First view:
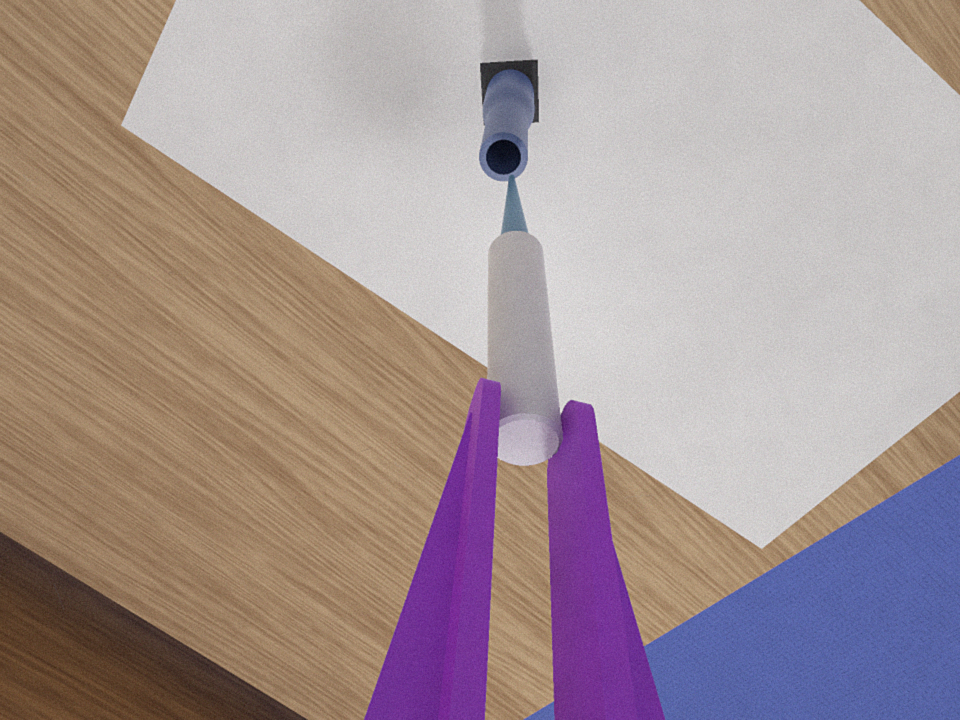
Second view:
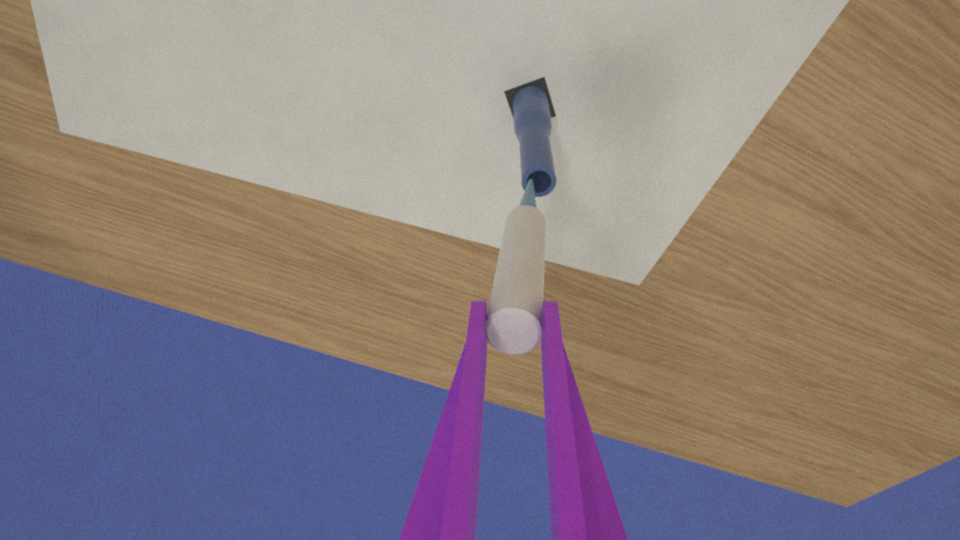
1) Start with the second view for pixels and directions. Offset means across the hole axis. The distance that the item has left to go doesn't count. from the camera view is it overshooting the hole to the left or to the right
to the left
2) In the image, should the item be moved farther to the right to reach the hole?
Yes
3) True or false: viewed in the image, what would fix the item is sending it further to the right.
True
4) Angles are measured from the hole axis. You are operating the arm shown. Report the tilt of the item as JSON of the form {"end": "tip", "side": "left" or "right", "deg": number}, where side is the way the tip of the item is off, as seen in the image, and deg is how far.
{"end": "tip", "side": "right", "deg": 4}
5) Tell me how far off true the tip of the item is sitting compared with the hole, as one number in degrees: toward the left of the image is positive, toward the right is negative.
-4°
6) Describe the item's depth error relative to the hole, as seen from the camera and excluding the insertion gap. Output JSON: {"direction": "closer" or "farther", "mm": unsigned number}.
{"direction": "closer", "mm": 4.7}
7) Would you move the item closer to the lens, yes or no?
No
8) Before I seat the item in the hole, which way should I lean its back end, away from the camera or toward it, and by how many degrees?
Away from the camera, by 9 degrees.
